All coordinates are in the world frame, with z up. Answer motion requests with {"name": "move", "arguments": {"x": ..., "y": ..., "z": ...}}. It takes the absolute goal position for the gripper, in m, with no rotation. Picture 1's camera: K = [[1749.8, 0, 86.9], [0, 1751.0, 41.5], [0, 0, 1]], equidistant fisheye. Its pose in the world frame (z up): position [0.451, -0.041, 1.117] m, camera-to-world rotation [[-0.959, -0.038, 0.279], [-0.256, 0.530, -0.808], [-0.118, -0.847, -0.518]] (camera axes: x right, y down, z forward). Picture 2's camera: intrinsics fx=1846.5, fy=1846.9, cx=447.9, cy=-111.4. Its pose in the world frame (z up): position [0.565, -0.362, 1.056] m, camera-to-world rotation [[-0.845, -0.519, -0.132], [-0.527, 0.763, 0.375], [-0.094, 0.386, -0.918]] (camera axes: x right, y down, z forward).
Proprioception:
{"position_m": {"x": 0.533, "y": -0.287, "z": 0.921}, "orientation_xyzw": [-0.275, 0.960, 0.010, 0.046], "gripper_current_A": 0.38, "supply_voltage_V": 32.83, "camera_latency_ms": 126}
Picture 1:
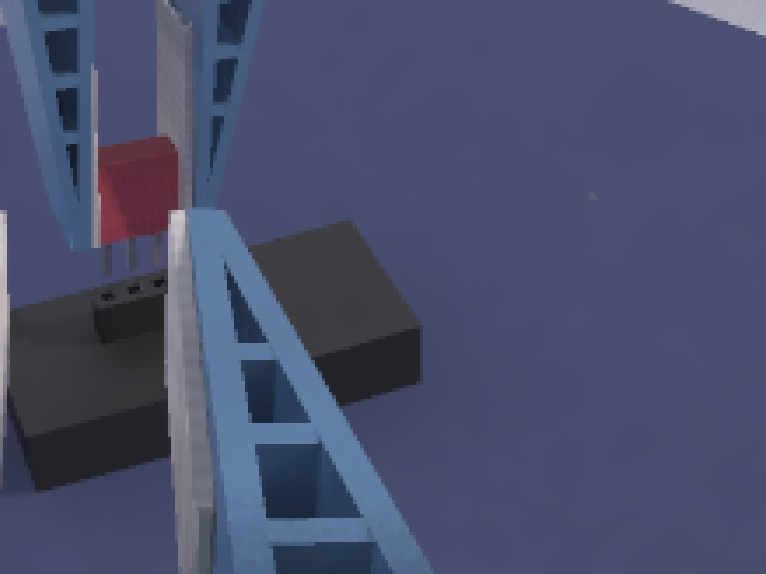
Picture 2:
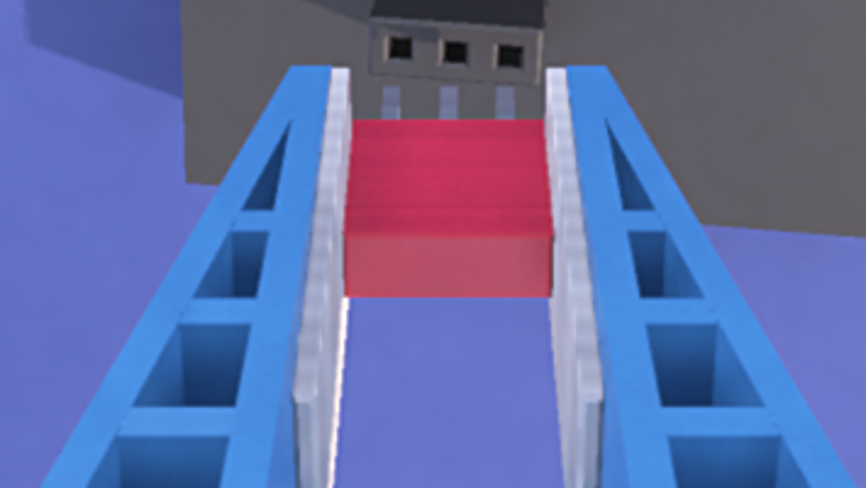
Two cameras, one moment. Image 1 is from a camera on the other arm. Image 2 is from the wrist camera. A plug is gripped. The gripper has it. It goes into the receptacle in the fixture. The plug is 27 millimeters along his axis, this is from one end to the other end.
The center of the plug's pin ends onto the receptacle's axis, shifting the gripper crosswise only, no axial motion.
{"name": "move", "arguments": {"x": 0.534, "y": -0.288, "z": 0.921}}
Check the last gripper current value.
0.38 A
